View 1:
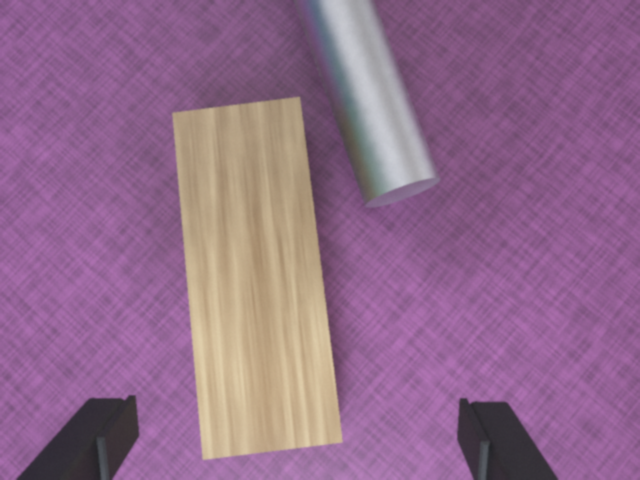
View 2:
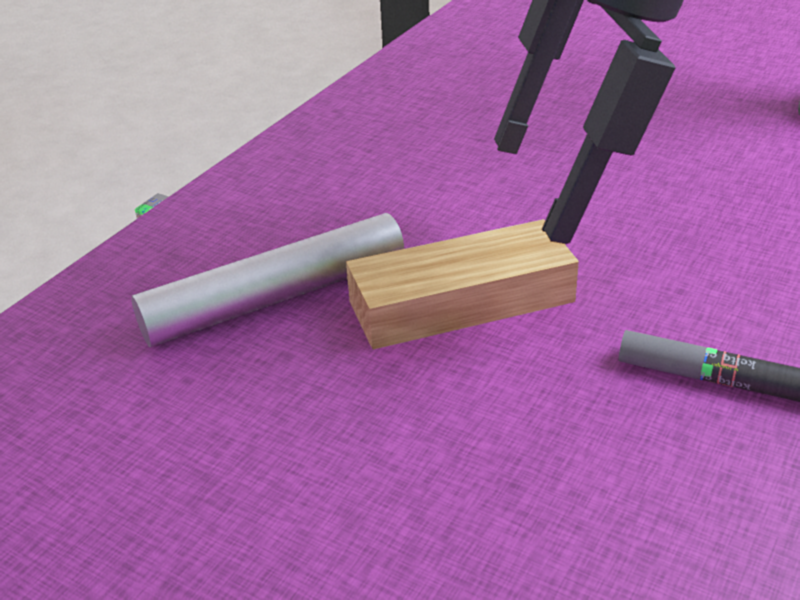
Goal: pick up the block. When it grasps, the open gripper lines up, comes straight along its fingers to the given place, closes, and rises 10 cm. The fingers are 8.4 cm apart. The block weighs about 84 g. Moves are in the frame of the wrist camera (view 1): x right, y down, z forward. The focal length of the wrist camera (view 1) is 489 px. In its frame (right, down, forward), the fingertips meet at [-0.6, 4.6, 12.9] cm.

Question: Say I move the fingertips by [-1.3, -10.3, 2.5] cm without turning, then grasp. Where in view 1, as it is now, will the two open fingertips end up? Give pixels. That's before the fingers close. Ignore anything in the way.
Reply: [126, 59] and [394, 58]

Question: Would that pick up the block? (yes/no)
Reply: no
